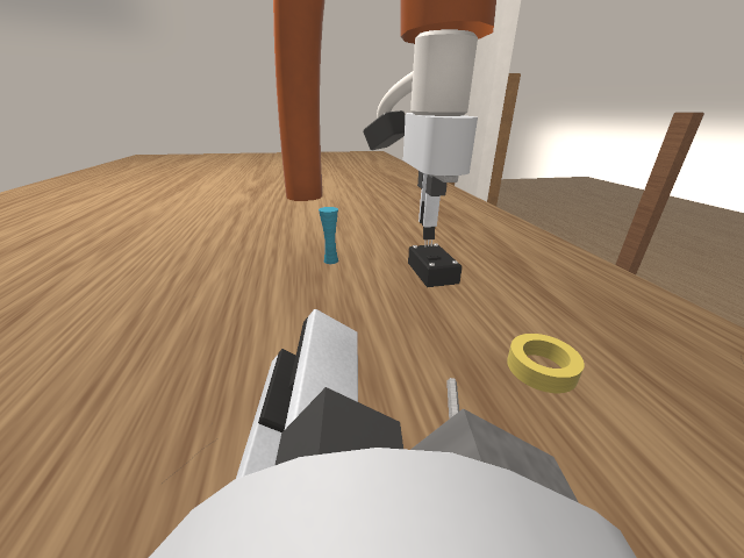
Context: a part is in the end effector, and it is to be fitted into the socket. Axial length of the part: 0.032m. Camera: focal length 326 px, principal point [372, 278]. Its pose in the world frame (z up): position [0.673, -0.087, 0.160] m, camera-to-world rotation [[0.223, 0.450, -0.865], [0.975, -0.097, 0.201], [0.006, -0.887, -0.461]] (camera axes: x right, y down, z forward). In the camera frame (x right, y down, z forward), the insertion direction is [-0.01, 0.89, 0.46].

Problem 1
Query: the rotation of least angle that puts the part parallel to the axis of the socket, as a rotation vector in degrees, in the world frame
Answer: [0, 7, 0]
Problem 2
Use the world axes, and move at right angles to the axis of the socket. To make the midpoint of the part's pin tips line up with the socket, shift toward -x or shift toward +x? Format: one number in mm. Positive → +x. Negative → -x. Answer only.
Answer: 16
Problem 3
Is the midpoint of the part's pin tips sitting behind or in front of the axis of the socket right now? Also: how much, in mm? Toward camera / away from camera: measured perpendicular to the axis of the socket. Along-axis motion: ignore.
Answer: Hard to tell from this view: somewhere between 6 mm behind and 20 mm behind. I'd look again from closer, or from another side.
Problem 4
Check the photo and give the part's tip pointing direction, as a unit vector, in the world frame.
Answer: [0.13, 0.00, -0.99]
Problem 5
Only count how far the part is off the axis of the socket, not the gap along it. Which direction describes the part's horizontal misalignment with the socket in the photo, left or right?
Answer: Left
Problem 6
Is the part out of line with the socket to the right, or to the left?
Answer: left
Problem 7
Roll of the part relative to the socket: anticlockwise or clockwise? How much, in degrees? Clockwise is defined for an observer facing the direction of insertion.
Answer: Can't tell exactly from this view: somewhere between 16.0 degrees clockwise and 52.0 degrees anticlockwise. I'd look again from closer, or from another side.
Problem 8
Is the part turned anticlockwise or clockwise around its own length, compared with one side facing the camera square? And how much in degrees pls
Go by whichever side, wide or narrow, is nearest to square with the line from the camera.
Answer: Hard to tell from this view: somewhere between 5.0 degrees anticlockwise and 73.0 degrees anticlockwise. A closer look or another angle would help.
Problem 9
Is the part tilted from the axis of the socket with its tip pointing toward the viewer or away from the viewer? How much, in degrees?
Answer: Unclear from this view: probably between 30.0 degrees toward and 5.0 degrees away. I'd look again from closer, or from another side.
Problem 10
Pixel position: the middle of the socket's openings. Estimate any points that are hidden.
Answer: [434, 256]
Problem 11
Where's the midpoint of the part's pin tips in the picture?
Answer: [428, 246]
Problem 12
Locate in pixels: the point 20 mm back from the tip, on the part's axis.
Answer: [429, 228]
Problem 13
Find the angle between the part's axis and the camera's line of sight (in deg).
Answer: 75.3 degrees
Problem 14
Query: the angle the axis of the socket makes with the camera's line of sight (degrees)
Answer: 67.1 degrees
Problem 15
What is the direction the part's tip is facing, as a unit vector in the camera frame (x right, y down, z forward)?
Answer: [0.02, 0.94, 0.35]
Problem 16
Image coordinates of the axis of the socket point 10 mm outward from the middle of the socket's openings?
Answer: [435, 247]
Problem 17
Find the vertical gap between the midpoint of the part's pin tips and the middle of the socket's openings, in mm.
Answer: 5 mm
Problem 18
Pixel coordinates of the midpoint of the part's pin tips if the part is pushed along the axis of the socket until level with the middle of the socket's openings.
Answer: [428, 250]
